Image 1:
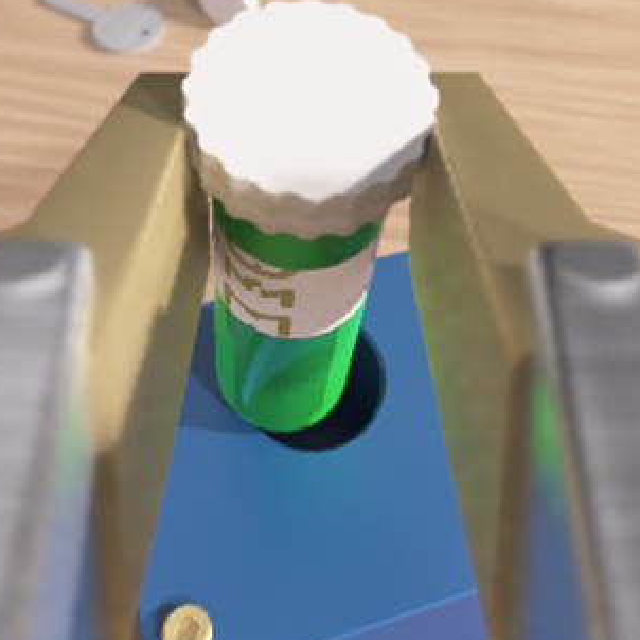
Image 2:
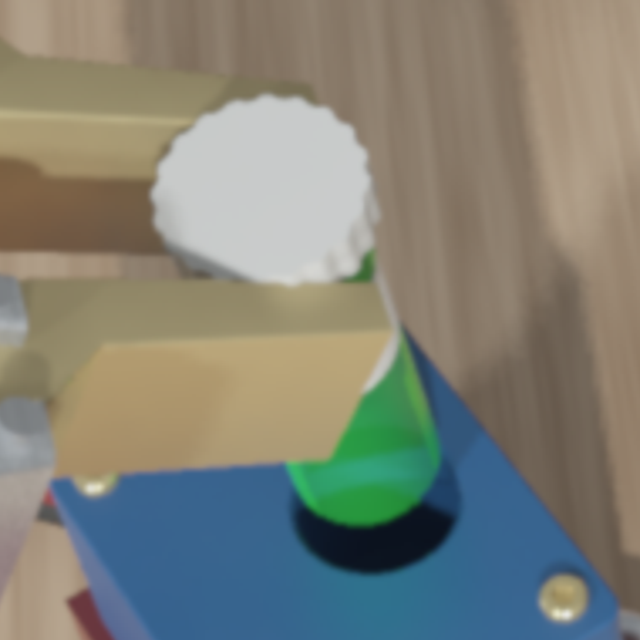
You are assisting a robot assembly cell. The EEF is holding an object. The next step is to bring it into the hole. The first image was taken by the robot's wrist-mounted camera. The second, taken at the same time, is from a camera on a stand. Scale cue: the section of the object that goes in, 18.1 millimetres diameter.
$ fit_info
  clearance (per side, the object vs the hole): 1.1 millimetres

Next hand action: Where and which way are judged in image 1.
Swing the object's upper end 4° left and 5° away from the camera, pivoting on its tip. Shift the object 4.2 mm right. Then slide it straight in.
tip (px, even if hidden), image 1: (281, 367)
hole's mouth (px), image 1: (311, 376)
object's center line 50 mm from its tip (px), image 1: (303, 163)
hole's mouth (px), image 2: (376, 499)
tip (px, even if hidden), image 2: (367, 460)
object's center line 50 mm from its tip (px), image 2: (283, 245)
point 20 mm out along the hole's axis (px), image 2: (355, 406)
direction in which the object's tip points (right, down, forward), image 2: [0.08, 0.47, 0.88]
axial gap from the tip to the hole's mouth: 2.5 mm
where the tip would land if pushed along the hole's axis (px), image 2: (369, 471)
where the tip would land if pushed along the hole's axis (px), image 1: (281, 375)
